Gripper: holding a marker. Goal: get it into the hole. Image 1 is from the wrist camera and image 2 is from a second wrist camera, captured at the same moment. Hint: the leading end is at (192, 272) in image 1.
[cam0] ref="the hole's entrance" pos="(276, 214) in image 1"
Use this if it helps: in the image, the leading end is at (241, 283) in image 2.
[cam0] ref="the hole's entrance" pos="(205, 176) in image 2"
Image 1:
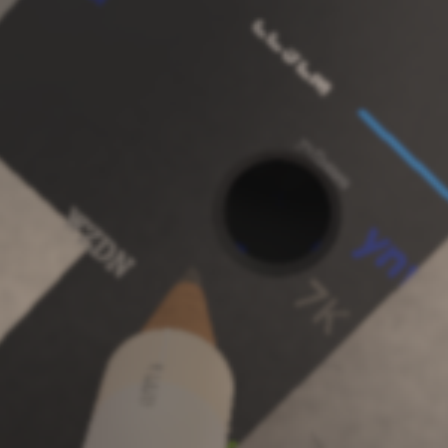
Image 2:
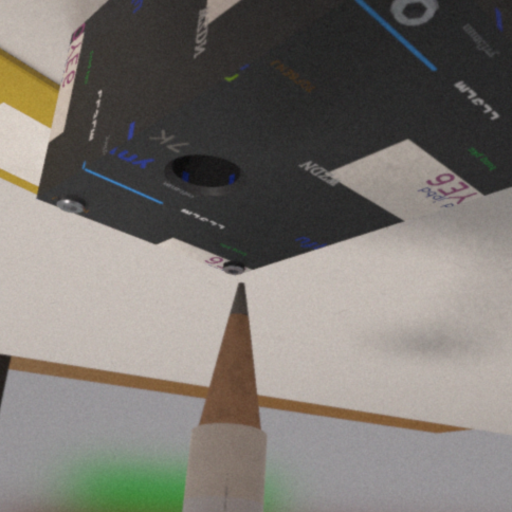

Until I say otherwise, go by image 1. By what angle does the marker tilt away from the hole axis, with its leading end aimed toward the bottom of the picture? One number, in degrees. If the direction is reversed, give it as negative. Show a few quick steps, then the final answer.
Leading end at (192, 272)
30 mm back along its center line: (165, 401)
If it were straight, that would be at (164, 361)
The difference has a component of 42.0 px toward the bottom of the picture
At about 10.3 px/mm, that's 42.0 / 10.3 = 4.1 mm
Its back end leans asin(4.1 / 30) = 8° that way, so its leading end points toward the top of the picture
Answer: -8

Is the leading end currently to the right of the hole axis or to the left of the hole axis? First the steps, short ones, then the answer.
Leading end at (192, 272), hole at (276, 214)
Gap along the axis ≈ 22.3 mm
Pushed straight in, it lands at (207, 224)
Its miss has a component of 69.9 px to the left
Scale that way ≈ 8.07 px/mm
Offset = 69.9 / 8.07 = 8.7 mm
Answer: Left

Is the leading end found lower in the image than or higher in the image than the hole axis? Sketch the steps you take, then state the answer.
Leading end at (192, 272), hole at (276, 214)
Gap along the axis ≈ 22.3 mm
Pushed straight in, it lands at (207, 224)
Its miss has a component of 10.7 px toward the bottom of the picture
Scale that way ≈ 7.85 px/mm
Offset = 10.7 / 7.85 = 1.4 mm
Answer: Lower
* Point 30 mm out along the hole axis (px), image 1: (268, 280)
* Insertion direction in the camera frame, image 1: [0.04, -0.25, 0.97]
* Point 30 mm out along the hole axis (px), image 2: (190, 323)
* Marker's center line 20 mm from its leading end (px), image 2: (232, 390)
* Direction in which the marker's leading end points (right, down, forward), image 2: [0.05, -0.86, 0.50]
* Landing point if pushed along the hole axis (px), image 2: (249, 175)
